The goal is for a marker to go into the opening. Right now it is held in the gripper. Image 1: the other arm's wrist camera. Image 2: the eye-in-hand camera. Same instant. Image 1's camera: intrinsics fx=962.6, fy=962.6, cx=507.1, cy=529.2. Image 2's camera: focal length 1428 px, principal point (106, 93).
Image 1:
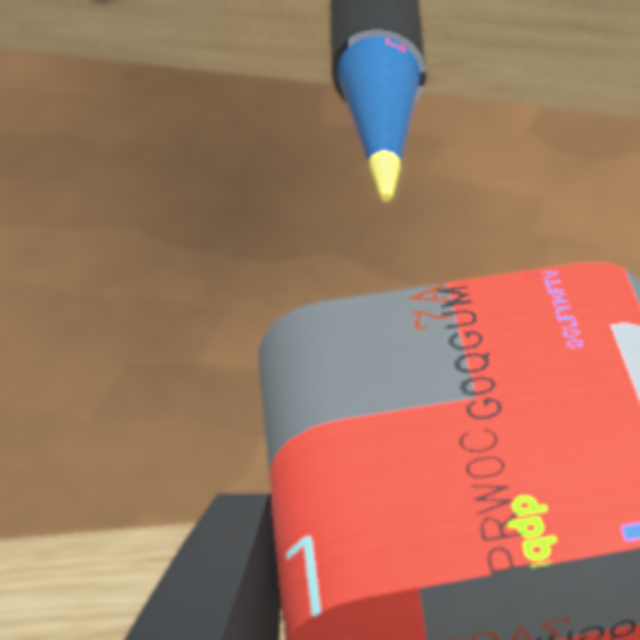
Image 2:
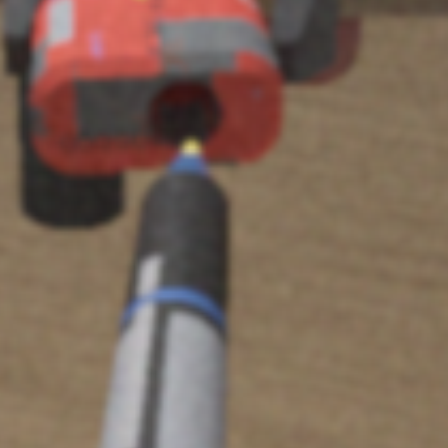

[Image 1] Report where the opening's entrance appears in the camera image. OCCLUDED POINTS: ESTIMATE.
(414, 344)

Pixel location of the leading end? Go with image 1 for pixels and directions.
(386, 196)

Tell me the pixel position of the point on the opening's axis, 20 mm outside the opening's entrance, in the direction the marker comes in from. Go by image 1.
(389, 231)

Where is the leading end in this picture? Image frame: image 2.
(191, 147)

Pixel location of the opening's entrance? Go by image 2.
(184, 114)

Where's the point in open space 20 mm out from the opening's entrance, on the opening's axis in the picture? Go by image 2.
(193, 168)

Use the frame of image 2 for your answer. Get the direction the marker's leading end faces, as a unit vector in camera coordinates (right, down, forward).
[0.09, -0.34, 0.94]

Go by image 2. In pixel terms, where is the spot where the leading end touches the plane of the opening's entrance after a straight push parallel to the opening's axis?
(182, 92)

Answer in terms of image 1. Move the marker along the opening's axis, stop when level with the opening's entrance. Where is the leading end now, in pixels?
(413, 316)

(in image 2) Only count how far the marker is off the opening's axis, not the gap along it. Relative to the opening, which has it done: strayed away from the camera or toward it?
toward

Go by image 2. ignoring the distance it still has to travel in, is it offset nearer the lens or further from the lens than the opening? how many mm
nearer the lens, 4 mm

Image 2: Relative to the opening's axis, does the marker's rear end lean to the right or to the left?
left

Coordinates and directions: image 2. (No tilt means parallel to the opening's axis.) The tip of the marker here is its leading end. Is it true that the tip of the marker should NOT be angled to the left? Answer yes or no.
no

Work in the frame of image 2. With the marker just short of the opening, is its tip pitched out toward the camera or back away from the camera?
Back away from the camera
